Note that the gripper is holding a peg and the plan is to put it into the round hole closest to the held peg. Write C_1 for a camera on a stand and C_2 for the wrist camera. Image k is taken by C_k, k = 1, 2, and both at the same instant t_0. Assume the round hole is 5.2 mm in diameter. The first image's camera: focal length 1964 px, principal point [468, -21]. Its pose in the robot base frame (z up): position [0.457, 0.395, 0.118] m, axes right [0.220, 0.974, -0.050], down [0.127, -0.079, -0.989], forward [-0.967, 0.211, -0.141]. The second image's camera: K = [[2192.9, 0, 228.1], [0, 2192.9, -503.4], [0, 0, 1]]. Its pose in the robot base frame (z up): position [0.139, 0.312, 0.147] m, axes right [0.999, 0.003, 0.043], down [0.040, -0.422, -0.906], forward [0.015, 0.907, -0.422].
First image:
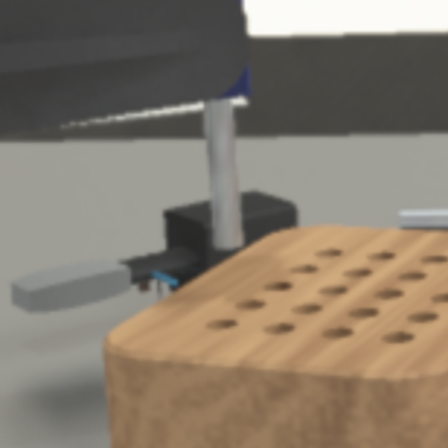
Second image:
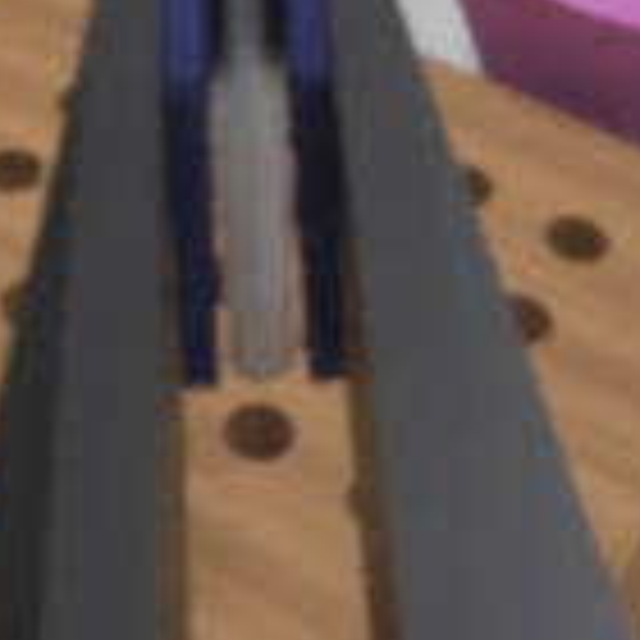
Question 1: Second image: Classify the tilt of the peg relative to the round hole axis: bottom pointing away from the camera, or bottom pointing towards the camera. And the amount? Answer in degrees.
away, 0.5°

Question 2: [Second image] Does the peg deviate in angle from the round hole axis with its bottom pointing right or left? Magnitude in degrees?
right, 5.2°

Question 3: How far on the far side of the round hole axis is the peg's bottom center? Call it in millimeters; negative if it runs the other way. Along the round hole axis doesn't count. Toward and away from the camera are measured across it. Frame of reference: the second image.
-2.9

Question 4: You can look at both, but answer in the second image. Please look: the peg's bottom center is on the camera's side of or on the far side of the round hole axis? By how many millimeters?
camera's side, 2.9 mm
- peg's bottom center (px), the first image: [228, 246]
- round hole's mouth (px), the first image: [250, 305]
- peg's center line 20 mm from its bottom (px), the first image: [219, 123]
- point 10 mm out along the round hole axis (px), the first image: [246, 245]
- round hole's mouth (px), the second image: [258, 432]
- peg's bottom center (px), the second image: [263, 355]
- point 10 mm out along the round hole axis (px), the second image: [266, 325]
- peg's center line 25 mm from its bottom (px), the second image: [246, 58]
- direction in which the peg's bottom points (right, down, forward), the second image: [0.05, 0.90, 0.42]
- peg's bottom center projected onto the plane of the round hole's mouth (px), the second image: [255, 465]
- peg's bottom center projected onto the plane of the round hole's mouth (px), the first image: [233, 306]

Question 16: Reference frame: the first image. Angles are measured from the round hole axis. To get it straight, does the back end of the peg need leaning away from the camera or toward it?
Toward the camera

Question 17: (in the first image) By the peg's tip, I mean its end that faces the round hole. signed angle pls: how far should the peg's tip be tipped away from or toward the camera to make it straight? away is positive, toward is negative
+5.2°
